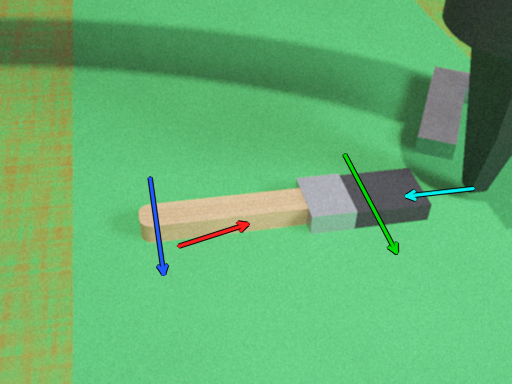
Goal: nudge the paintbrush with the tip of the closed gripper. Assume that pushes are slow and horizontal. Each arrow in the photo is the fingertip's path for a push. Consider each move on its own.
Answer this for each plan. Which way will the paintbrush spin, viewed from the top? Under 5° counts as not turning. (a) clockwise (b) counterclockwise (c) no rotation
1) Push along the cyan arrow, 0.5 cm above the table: c
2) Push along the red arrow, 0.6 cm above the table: c
